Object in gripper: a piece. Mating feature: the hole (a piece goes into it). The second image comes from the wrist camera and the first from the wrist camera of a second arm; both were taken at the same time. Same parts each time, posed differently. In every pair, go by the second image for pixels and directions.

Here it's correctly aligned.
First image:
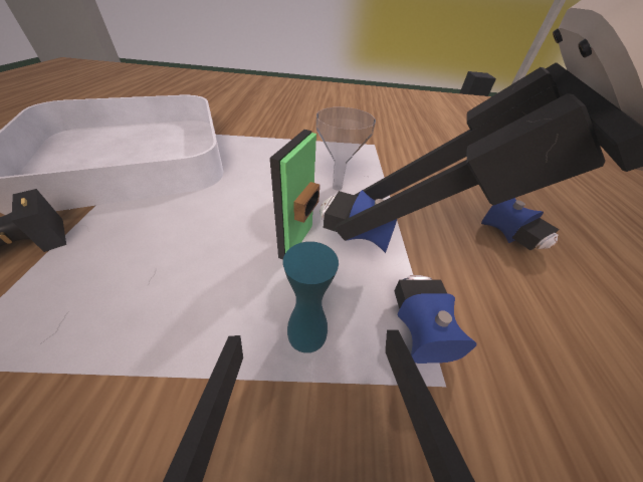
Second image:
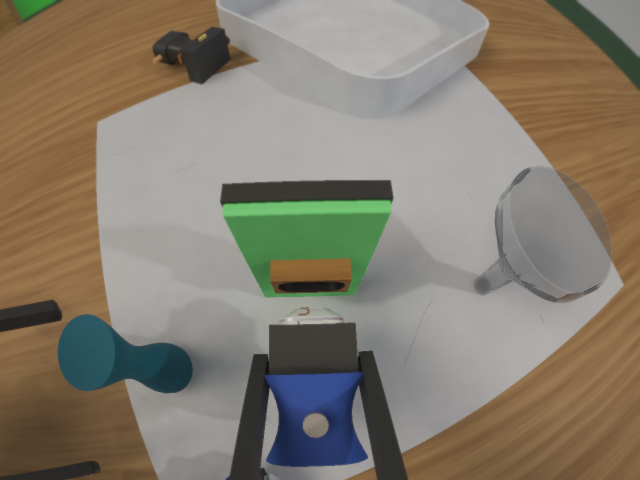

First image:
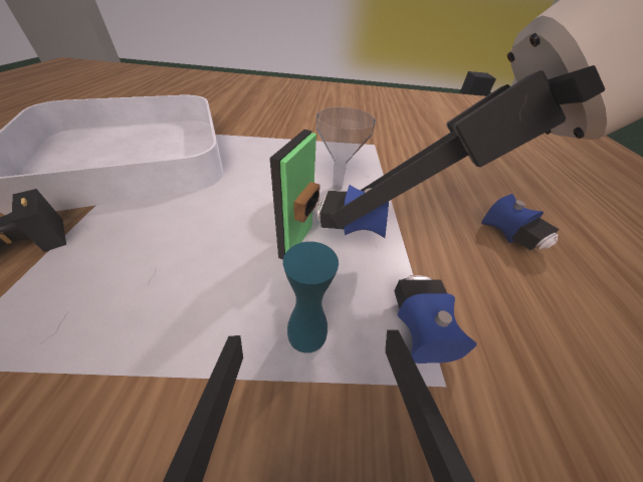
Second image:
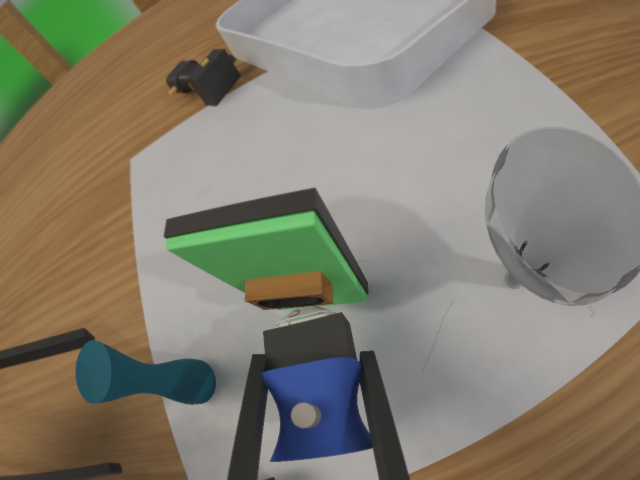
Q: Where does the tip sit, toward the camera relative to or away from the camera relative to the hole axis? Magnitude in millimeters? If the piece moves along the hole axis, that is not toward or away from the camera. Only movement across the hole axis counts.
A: 4 mm away

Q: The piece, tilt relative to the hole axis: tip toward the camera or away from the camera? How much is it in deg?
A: 11° away

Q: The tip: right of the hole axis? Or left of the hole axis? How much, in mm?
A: 5 mm right
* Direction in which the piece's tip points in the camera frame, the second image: [-0.15, -0.81, 0.57]

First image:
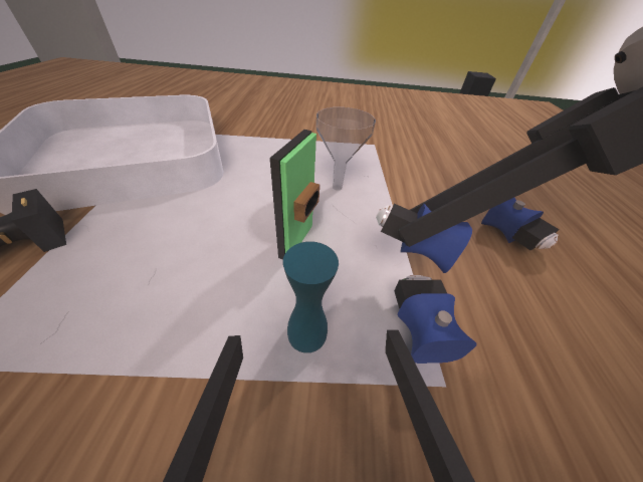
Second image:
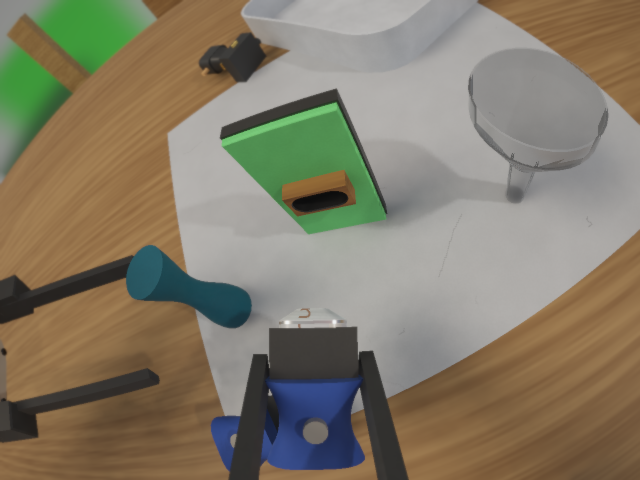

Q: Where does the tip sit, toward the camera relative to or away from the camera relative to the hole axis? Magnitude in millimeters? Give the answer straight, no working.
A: 8 mm toward

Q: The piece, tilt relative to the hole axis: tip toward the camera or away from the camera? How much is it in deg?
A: 8° toward

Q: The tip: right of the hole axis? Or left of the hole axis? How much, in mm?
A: 4 mm left
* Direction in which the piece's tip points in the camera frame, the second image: [-0.02, -0.96, 0.28]

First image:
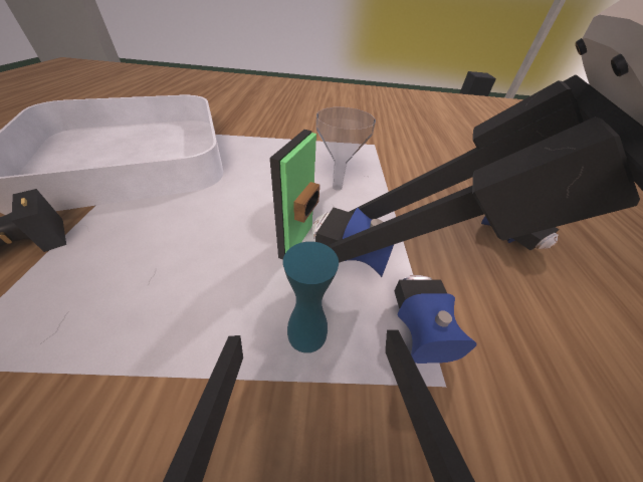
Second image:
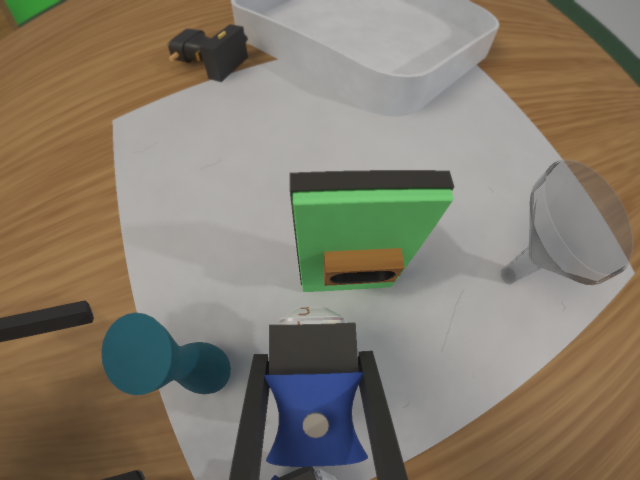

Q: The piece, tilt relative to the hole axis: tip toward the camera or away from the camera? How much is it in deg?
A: 0°

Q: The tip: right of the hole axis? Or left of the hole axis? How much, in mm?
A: 18 mm left
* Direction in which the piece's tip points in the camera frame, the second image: [-0.04, -0.91, 0.41]
